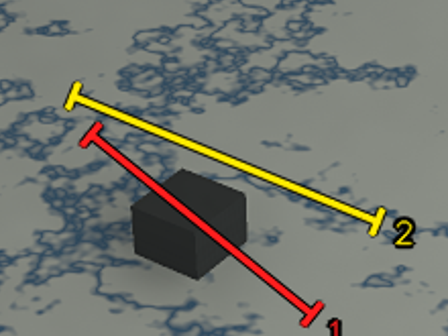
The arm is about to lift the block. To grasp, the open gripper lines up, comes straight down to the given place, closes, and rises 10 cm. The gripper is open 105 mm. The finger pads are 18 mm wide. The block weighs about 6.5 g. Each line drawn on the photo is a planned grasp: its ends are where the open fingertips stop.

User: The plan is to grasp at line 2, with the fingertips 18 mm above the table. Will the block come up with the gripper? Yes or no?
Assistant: No
